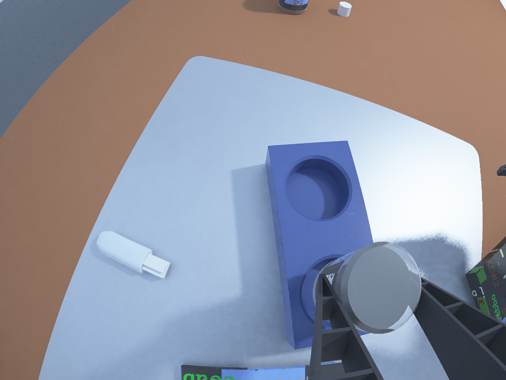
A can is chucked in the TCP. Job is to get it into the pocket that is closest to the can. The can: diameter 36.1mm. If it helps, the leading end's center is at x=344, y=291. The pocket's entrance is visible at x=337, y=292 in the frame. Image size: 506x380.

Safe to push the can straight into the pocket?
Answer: Yes. It's lined up and straight, so push it straight in.
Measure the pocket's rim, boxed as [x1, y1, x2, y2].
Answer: [302, 257, 369, 327]
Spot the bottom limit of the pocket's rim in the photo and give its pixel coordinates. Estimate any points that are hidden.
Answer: x=337, y=327
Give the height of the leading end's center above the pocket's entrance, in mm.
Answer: 16.2
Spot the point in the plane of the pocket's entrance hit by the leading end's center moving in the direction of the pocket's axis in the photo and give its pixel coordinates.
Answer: x=334, y=292
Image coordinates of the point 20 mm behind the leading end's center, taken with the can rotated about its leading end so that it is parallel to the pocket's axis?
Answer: x=358, y=290
